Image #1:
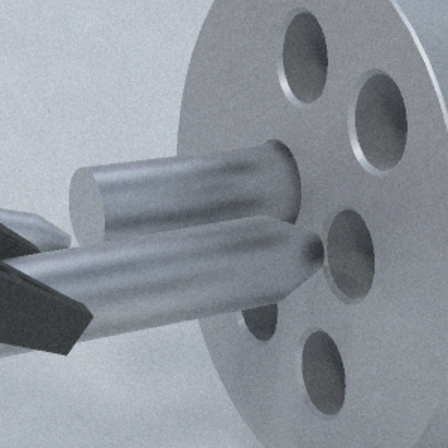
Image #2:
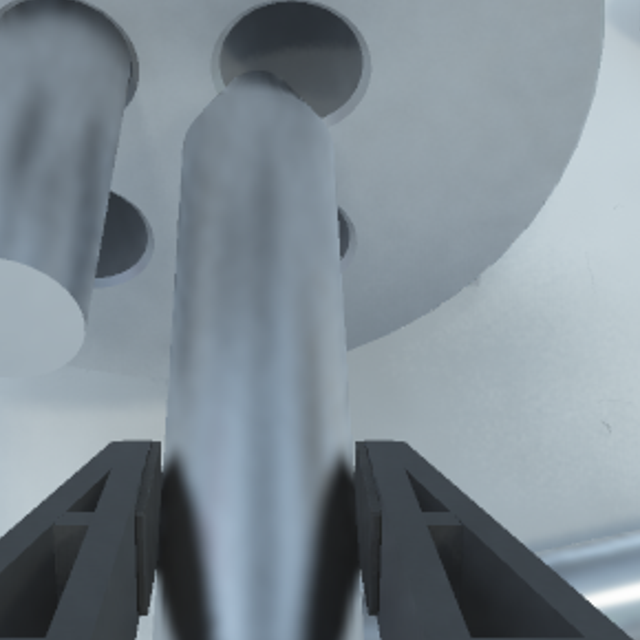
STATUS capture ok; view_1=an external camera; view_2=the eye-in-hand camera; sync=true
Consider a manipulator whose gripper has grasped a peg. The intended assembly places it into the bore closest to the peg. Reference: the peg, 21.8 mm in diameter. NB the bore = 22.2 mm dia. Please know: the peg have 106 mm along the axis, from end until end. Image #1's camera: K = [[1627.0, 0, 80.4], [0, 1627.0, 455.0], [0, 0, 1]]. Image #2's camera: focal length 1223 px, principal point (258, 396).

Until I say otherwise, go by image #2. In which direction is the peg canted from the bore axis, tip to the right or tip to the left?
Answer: Left

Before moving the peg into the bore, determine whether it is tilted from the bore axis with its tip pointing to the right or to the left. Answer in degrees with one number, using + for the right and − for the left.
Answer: -2.1

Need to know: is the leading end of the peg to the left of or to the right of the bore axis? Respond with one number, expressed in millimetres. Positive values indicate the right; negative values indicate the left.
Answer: -4.8

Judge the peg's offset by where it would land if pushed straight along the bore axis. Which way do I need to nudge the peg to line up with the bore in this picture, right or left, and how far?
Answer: Right, 4.8 mm

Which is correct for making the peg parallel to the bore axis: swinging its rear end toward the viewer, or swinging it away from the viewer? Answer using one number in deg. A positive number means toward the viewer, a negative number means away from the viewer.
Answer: 0.7

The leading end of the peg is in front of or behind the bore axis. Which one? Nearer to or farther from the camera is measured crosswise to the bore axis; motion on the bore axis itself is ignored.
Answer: Behind

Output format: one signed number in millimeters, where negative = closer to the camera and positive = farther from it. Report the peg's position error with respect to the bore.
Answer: 0.7
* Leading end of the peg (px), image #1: (312, 251)
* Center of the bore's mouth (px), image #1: (346, 255)
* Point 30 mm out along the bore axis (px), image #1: (239, 271)
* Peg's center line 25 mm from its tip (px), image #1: (225, 267)
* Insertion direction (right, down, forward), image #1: [0.91, -0.17, 0.37]
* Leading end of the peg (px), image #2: (258, 99)
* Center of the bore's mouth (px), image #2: (290, 70)
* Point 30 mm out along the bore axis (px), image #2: (286, 198)
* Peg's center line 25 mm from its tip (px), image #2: (258, 210)
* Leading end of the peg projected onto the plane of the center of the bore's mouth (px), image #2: (259, 72)
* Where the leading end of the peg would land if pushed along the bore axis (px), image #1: (336, 247)

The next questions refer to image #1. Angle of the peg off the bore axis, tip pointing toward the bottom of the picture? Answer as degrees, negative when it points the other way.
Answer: -1.7

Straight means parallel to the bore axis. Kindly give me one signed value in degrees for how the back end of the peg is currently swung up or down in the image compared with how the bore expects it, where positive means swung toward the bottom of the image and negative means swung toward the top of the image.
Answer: +1.7°

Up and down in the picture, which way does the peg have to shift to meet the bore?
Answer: Down
